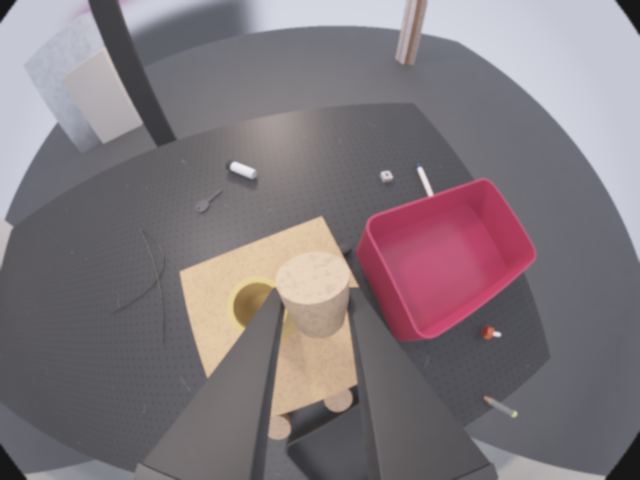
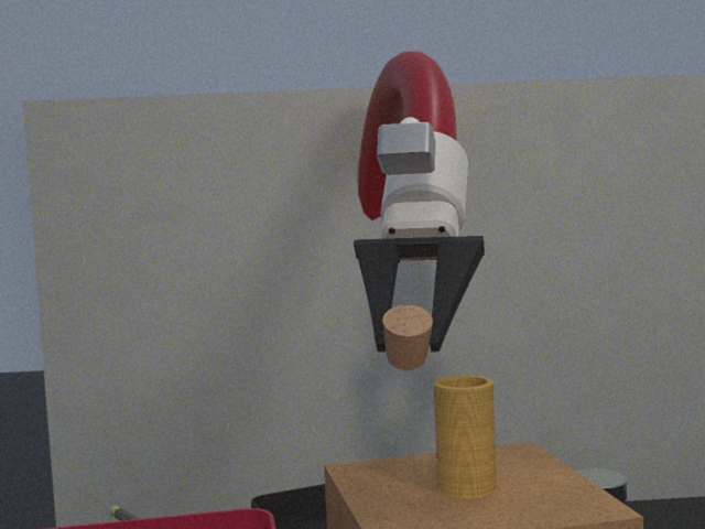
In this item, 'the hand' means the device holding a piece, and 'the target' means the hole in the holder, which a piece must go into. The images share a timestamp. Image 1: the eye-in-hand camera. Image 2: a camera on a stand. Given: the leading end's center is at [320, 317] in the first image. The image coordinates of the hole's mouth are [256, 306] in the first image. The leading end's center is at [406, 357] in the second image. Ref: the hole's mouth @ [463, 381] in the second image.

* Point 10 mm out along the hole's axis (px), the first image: [252, 303]
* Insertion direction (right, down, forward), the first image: [0.00, 0.46, 0.89]
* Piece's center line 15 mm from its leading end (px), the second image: [407, 338]
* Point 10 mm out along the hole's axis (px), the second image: [462, 365]
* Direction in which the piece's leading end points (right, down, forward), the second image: [0.01, 0.82, 0.58]
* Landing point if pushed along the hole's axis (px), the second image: [407, 379]
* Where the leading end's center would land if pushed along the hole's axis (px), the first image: [319, 320]

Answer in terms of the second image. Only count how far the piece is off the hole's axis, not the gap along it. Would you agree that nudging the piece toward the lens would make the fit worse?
No

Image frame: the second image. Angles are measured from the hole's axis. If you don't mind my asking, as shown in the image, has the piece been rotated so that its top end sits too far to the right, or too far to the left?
Its top end sits 4° too far to the right.

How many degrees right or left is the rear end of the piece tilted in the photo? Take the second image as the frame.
4° right.

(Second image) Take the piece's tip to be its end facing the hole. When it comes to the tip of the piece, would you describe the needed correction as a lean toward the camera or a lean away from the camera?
Toward

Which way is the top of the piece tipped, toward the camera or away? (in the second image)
toward

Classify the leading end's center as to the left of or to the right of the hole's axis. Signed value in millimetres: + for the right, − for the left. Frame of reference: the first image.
35.5

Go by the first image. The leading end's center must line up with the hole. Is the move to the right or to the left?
Left

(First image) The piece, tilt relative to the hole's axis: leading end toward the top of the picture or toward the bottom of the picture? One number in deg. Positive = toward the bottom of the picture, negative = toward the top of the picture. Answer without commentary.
29

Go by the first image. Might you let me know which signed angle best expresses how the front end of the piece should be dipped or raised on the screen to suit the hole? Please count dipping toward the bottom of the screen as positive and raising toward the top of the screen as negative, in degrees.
-29°
